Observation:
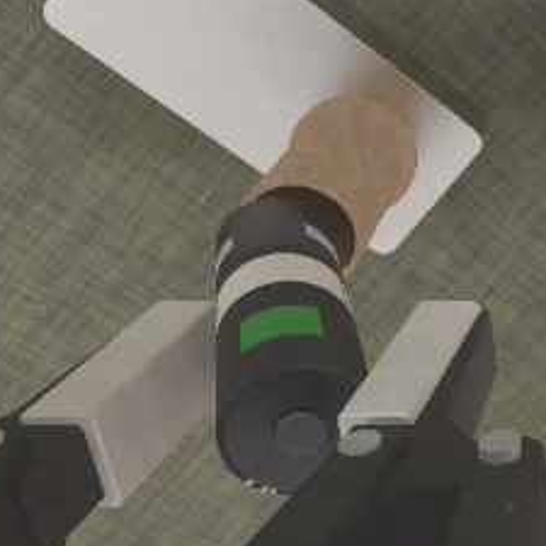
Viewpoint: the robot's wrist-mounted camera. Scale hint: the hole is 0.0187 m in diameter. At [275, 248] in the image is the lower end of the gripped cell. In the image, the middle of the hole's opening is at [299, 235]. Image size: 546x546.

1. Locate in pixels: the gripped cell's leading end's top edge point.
[264, 197]
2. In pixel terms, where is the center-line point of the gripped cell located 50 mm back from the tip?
[293, 377]
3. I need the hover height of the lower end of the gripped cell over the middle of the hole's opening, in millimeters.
4.6 mm
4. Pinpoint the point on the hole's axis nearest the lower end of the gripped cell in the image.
[292, 246]
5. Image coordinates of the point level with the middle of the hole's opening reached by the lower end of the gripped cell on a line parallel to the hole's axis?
[283, 238]
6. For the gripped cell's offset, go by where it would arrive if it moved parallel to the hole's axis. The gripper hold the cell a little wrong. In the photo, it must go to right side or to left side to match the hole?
Right side
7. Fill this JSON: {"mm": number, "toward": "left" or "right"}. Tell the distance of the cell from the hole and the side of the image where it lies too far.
{"mm": 2.8, "toward": "left"}
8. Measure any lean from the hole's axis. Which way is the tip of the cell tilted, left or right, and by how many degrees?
Left, 17 degrees
